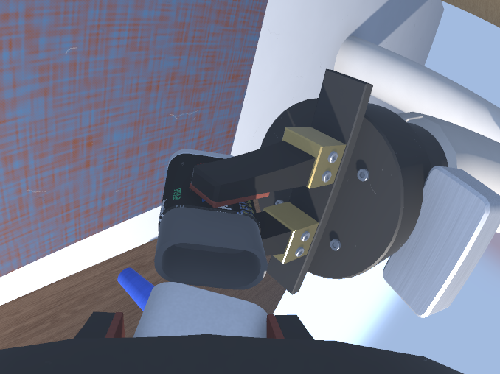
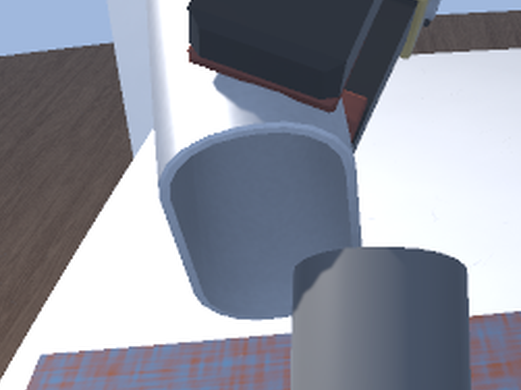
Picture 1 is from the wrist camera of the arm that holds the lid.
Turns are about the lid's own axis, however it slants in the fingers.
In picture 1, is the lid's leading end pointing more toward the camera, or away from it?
Away
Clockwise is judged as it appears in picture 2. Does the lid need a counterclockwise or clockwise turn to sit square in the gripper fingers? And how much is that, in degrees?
7° clockwise
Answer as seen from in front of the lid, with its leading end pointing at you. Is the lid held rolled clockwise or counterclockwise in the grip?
Counterclockwise
